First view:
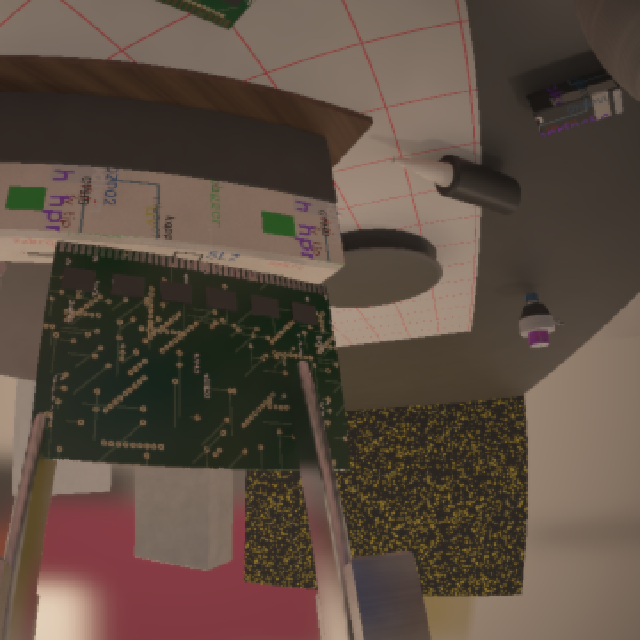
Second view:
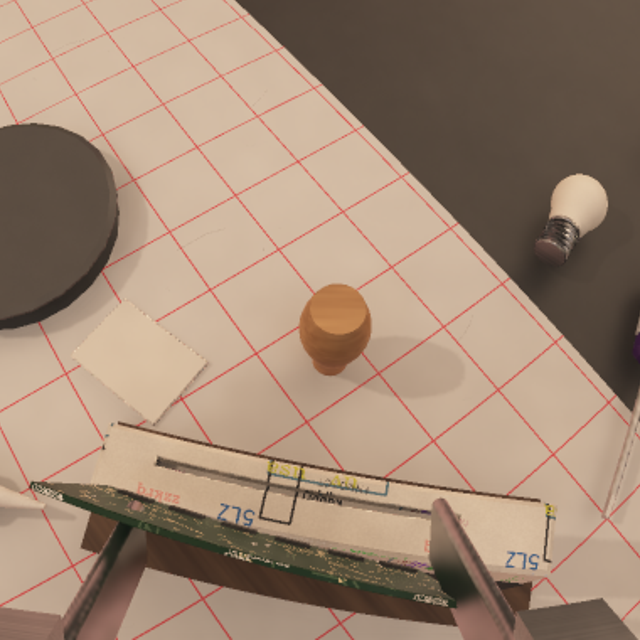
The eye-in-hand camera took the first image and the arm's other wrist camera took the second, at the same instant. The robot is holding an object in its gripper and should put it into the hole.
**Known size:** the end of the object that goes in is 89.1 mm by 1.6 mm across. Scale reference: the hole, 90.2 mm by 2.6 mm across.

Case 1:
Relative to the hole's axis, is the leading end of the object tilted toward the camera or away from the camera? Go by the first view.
Away

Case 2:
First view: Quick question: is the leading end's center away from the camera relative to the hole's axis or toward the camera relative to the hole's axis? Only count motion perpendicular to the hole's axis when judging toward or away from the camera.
Toward

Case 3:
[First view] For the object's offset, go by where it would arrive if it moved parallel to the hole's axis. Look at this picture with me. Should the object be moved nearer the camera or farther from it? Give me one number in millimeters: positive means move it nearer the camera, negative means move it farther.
-12.5 mm

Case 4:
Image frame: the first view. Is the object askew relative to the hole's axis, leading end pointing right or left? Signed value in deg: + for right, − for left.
-1

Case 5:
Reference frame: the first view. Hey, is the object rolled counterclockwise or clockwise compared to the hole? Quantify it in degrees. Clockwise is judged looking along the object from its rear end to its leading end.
Clockwise, 3°

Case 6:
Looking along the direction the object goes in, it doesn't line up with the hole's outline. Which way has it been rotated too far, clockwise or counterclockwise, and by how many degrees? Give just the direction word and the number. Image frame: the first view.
clockwise 3

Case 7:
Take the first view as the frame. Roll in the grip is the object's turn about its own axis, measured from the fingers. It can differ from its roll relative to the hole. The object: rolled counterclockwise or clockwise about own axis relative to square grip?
Clockwise

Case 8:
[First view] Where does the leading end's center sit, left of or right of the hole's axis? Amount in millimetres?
Right, 13.2 mm

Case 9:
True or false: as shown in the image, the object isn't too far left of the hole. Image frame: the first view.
True
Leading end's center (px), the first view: [202, 262]
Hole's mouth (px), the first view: [161, 263]
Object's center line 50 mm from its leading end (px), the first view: [206, 420]
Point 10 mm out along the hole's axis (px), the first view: [160, 290]
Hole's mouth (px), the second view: [307, 494]
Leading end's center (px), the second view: [260, 534]
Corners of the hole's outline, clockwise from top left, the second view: [161, 457], [456, 514], [455, 522], [159, 466]
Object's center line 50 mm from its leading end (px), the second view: [251, 551]
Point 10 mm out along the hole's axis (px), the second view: [308, 487]
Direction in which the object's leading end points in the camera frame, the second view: [0.00, 0.38, 0.92]
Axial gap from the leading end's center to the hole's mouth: 5.3 mm
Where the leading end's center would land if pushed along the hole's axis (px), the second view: [261, 536]
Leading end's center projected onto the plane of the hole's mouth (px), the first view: [201, 247]

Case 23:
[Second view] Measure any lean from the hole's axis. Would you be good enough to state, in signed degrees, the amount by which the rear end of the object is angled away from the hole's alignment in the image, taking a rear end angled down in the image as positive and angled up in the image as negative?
+11°

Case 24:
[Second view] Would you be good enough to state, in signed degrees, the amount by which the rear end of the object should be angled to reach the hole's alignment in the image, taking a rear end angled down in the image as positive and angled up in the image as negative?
-11°
